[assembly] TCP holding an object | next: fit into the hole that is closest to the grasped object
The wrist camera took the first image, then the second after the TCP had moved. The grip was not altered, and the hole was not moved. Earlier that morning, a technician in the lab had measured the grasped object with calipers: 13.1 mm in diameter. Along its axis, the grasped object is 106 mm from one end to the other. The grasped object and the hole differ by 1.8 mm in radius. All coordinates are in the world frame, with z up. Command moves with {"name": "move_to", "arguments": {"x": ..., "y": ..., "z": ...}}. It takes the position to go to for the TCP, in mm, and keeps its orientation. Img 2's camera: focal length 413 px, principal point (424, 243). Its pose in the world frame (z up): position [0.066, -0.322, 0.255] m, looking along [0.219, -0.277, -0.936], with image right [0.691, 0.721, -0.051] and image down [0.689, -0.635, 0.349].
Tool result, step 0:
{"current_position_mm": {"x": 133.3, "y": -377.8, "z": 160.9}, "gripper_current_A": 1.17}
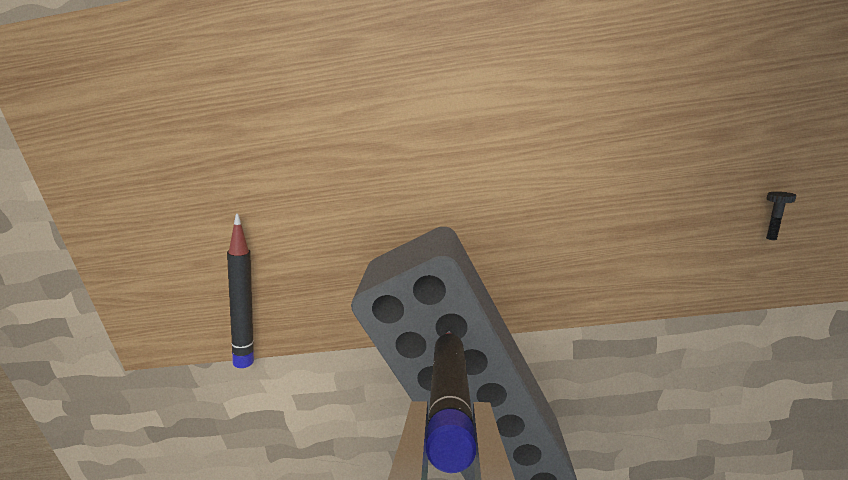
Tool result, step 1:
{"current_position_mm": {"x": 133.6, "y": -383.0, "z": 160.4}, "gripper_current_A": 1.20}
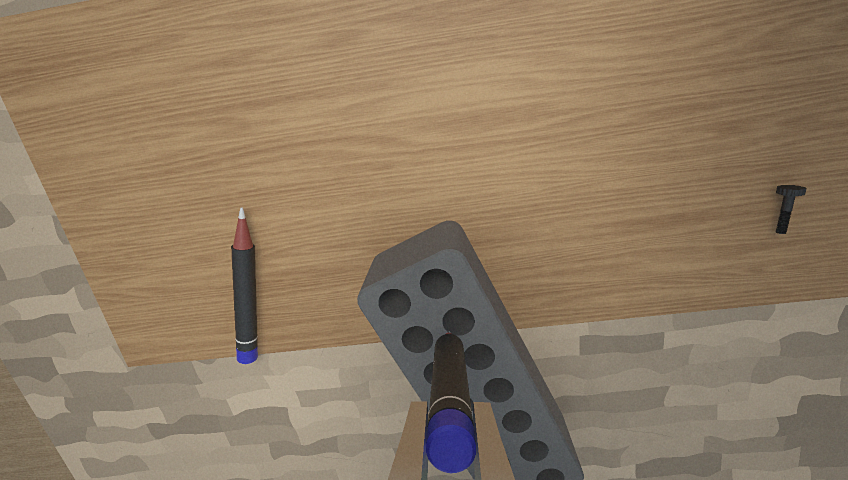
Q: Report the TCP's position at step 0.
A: {"x": 133.3, "y": -377.8, "z": 160.9}

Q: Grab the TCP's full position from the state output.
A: {"x": 133.6, "y": -383.0, "z": 160.4}

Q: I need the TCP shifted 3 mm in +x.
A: {"name": "move_to", "arguments": {"x": 136.6, "y": -383.0, "z": 160.4}}

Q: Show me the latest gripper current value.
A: 1.20 A
